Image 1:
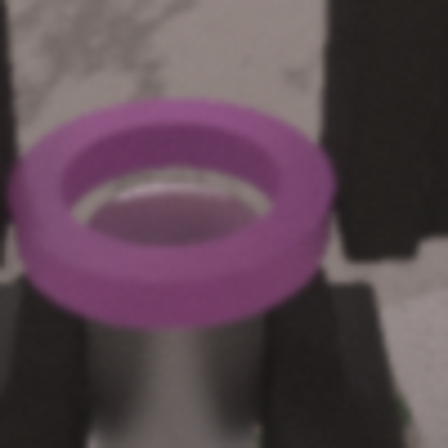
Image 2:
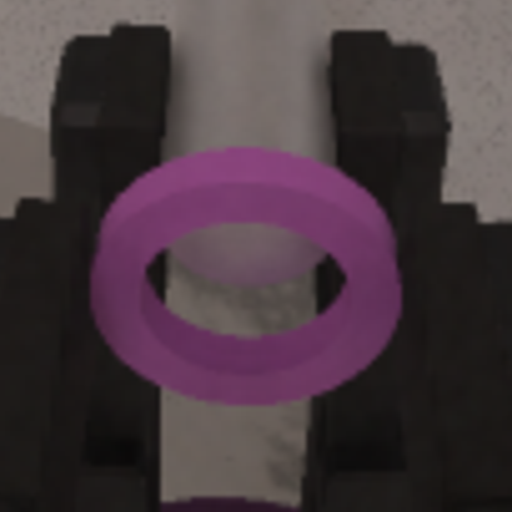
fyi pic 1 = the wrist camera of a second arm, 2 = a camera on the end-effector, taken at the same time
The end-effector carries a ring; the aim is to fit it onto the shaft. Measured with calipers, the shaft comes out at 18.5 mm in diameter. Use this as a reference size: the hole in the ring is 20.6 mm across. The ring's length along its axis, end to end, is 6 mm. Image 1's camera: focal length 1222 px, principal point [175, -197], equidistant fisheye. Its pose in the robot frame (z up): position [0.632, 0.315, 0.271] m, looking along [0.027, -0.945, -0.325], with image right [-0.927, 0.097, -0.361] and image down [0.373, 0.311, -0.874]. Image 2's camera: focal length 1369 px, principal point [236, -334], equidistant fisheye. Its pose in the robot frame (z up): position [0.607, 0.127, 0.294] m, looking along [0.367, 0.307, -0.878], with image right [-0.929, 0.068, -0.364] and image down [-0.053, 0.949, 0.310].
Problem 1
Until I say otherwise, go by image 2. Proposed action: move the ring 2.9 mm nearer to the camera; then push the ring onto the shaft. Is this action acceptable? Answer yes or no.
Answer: Yes. It's already straight, so go ahead.
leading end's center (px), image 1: [172, 228]
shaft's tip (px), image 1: [175, 237]
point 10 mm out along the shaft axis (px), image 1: [175, 155]
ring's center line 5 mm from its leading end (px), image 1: [170, 185]
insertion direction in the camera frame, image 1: [0.00, 0.95, 0.31]
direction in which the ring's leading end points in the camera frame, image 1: [0.03, 0.96, 0.29]
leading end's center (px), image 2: [246, 264]
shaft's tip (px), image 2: [250, 220]
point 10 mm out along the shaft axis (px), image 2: [250, 288]
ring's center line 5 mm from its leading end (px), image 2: [245, 298]
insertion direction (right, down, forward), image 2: [0.00, -0.31, 0.95]
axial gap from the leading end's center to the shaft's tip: 3.4 mm
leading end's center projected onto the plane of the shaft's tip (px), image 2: [246, 242]
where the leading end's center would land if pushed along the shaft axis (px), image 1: [172, 255]
